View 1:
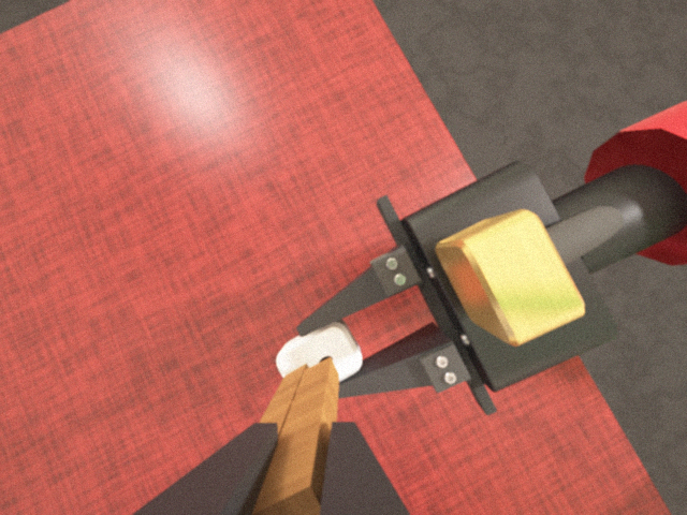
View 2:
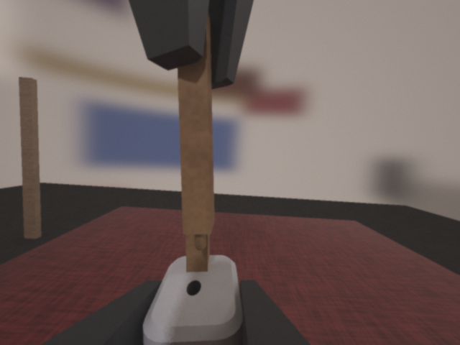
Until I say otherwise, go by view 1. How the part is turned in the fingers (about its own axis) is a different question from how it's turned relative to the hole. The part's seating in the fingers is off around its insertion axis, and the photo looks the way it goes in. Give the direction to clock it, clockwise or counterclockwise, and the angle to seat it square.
clockwise, 26°
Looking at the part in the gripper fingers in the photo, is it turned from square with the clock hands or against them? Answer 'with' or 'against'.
against
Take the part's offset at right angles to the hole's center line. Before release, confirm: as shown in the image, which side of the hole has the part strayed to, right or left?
Left
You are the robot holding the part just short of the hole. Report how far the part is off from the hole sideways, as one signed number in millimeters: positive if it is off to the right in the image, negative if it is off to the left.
-0.7 mm
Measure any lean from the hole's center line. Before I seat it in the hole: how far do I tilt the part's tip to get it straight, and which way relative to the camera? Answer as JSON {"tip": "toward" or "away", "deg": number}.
{"tip": "away", "deg": 2}
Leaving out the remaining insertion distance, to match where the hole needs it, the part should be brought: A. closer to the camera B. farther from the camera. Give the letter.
B
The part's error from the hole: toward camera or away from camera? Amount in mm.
Toward camera, 3.0 mm.
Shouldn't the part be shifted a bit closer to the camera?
No
